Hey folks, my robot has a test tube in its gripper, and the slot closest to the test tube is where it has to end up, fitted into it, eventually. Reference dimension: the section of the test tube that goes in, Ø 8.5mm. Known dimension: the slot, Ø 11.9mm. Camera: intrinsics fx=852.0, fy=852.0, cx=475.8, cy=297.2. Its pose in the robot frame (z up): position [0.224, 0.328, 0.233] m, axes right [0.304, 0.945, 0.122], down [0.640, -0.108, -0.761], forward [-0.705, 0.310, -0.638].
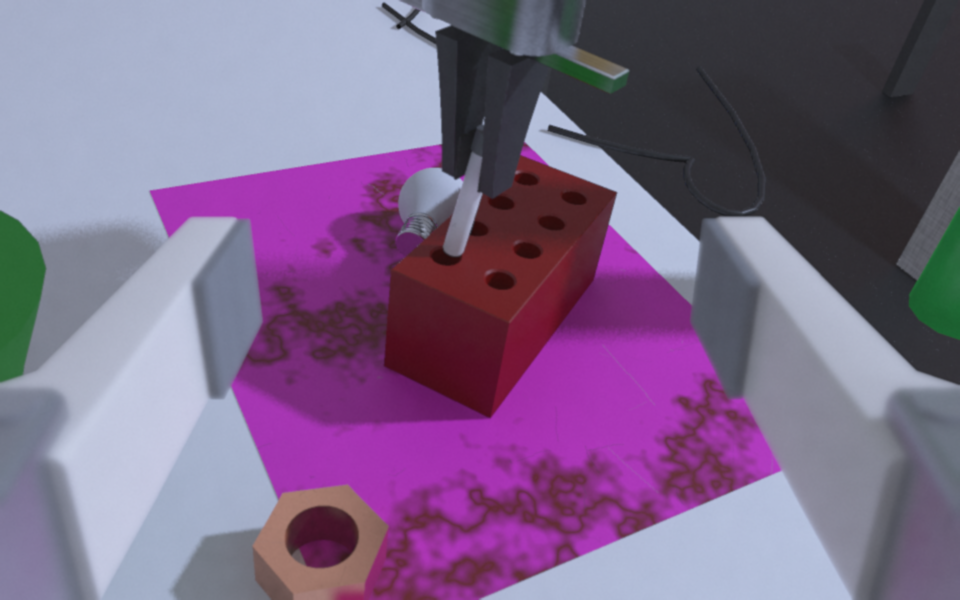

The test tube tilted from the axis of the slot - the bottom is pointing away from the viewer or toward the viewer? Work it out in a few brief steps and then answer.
If it were straight, the test tube would be seen about 53° from end-on
It's seen about 57° from end-on
Its tail end leans 57 - 53 = 4° away from the viewer, so its bottom points toward the viewer
Answer: Toward

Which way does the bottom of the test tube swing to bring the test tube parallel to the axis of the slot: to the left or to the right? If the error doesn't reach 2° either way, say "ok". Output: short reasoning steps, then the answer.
Bottom at (452, 250)
30 mm back along its center line: (472, 189)
If it were straight, that would be at (460, 188)
The difference has a component of 11.1 px to the right
At about 2.56 px/mm, that's 11.1 / 2.56 = 4.3 mm
Its tail end leans asin(4.3 / 30) = 8° that way, so its bottom points to the left
Answer: Right

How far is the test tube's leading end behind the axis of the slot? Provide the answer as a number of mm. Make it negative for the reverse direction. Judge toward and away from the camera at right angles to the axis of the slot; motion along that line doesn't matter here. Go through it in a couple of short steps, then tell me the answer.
Bottom at (452, 250), slot at (445, 255)
Gap along the axis ≈ 0.7 mm
Pushed straight in, it lands at (452, 251)
Its miss has a component of 4.8 px away from the viewer
Scale that way ≈ 1.47 px/mm
Offset = 4.8 / 1.47 = 3.3 mm
Answer: 3.3

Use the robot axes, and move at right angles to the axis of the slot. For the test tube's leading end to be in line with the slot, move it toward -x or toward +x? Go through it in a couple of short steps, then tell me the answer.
Move to the right ≈ -2.6 mm, along [0.36, 0.93, 0.00]
Move away from the viewer ≈ -3.3 mm, along [-0.93, 0.36, 0.00]
x: -2.6 × 0.36 + -3.3 × -0.93 = 2.1 mm
Answer: +x

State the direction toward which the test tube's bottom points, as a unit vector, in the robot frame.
[0.00, -0.15, -0.99]

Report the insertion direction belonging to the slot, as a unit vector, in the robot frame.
[0.00, 0.00, -1.00]
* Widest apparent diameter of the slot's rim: 29 px
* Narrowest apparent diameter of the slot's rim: 17 px
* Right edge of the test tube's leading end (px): (461, 252)
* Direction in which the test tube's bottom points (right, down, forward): [-0.27, 0.77, 0.58]
